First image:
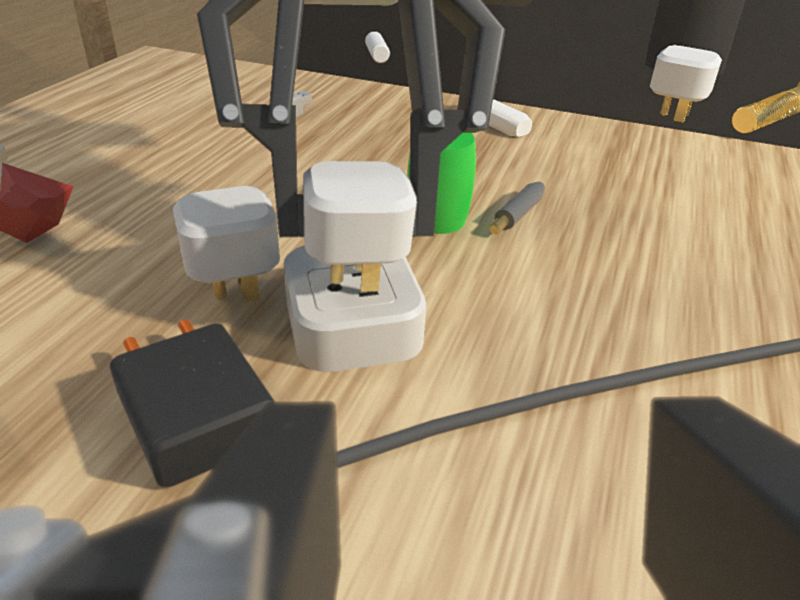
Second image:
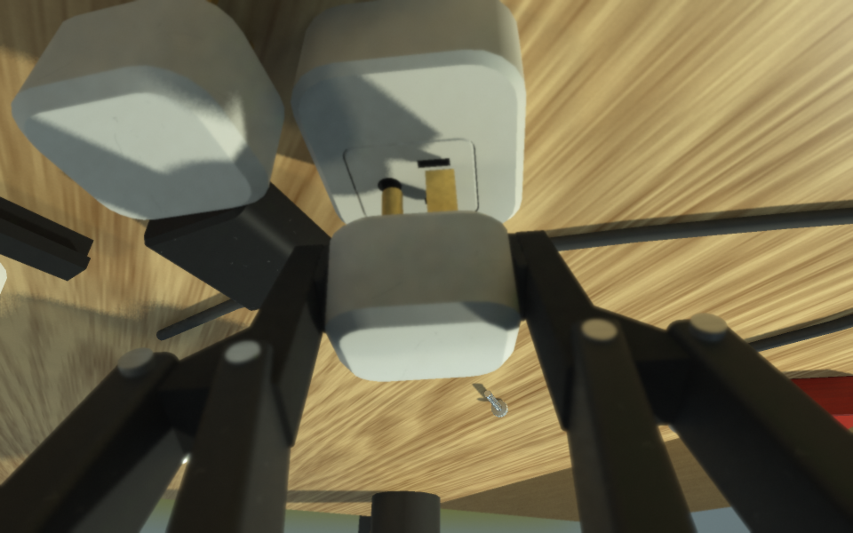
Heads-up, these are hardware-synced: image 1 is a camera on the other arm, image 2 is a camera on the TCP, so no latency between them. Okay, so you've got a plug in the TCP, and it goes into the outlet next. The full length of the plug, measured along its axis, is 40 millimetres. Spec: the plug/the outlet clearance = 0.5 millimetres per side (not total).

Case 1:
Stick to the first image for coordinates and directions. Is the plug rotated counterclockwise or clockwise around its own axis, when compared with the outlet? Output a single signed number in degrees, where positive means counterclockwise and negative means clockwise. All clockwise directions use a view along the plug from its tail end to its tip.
-4.6
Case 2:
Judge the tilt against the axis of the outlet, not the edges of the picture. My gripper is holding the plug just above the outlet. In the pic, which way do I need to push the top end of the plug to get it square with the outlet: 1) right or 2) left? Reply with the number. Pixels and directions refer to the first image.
2
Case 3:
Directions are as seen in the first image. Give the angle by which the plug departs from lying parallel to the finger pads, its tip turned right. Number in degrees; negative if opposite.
+0.2
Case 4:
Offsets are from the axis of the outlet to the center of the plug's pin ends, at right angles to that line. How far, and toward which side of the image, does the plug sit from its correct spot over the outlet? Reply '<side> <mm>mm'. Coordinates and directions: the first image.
right 0.8mm
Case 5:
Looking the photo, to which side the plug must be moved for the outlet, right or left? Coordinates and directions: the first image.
Left
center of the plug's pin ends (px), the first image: x=352, y=280
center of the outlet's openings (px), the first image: x=350, y=285
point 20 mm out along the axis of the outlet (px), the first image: x=350, y=238
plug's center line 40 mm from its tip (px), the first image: x=359, y=180
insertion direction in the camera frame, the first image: [-0.03, 0.80, 0.60]
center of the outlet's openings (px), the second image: x=414, y=184
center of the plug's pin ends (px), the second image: x=417, y=190
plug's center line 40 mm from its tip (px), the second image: x=425, y=355
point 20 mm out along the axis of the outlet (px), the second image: x=412, y=256
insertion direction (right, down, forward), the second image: [0.01, -0.85, 0.53]
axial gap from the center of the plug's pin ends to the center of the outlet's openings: 2.2 mm
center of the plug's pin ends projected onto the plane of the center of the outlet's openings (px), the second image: x=418, y=183
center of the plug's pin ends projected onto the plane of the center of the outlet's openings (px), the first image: x=353, y=285
